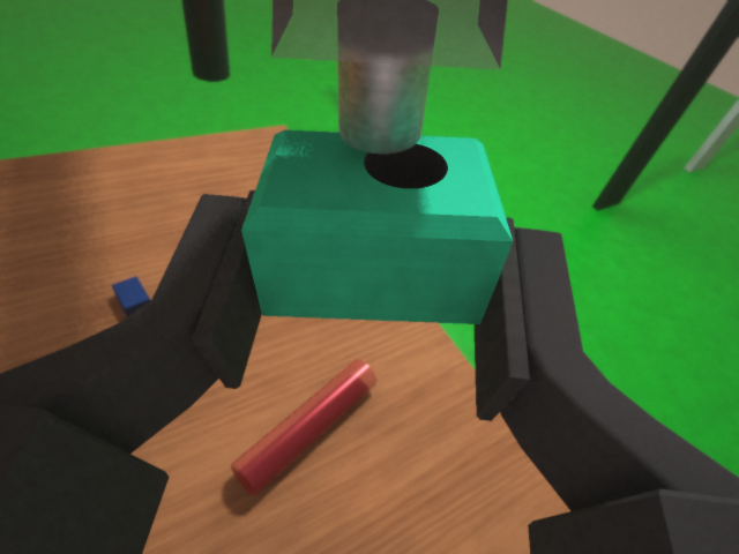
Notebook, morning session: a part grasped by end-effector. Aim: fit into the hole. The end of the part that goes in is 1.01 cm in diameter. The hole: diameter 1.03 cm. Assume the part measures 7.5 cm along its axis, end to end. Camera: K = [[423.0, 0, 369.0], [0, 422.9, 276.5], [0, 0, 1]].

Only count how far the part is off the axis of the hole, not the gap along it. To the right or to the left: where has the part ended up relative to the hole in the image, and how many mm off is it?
To the left, 3.5 mm
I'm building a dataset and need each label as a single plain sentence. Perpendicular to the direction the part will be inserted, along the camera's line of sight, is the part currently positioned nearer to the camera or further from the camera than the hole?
It is positioned further from the camera.
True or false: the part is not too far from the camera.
False
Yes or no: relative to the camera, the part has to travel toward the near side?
Yes
